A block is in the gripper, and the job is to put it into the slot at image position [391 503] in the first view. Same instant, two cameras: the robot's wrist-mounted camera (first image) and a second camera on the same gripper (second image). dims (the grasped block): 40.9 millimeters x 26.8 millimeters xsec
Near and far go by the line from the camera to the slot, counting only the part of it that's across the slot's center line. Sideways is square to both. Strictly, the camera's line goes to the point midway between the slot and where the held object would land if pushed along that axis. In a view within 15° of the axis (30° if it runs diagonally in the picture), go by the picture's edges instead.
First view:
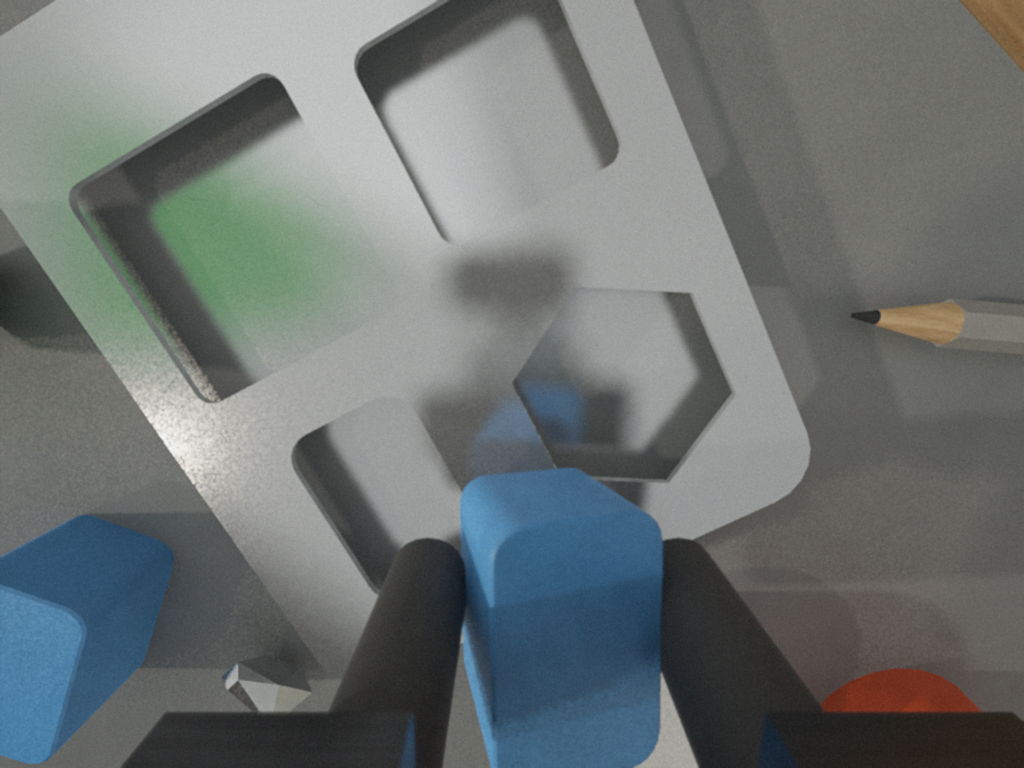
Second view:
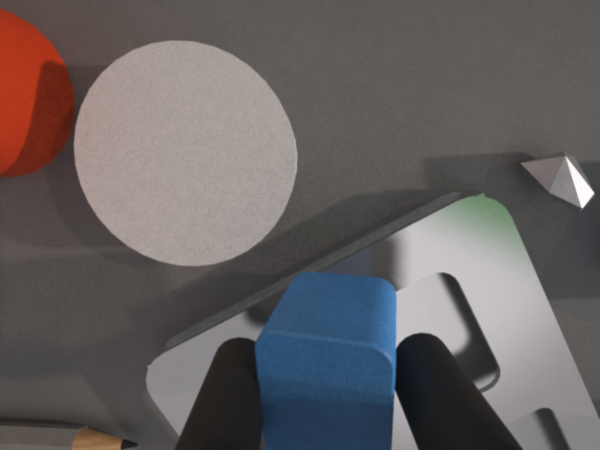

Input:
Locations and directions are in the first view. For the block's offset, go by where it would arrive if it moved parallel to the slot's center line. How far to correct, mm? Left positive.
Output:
30.8 mm

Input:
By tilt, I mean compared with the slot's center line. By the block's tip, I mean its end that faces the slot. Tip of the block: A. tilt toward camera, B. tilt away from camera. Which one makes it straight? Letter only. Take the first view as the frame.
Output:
A

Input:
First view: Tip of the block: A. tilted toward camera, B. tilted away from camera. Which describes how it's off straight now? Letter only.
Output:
B

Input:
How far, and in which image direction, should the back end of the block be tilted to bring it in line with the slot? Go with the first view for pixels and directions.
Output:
13.3° to the left

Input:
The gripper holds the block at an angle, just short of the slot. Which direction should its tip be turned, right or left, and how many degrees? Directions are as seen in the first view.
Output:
Right, 13.3 degrees

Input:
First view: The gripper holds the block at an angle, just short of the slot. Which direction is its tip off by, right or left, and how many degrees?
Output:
Left, 13.3 degrees

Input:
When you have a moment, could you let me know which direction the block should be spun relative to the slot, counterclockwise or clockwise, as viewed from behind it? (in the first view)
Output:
Counterclockwise

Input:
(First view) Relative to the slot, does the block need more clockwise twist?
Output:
No.

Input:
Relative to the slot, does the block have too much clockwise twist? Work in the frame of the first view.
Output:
Yes.

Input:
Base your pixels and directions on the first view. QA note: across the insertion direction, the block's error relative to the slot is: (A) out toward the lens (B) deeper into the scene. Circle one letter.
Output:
B

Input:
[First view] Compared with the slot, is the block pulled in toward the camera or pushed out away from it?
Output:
Pushed out
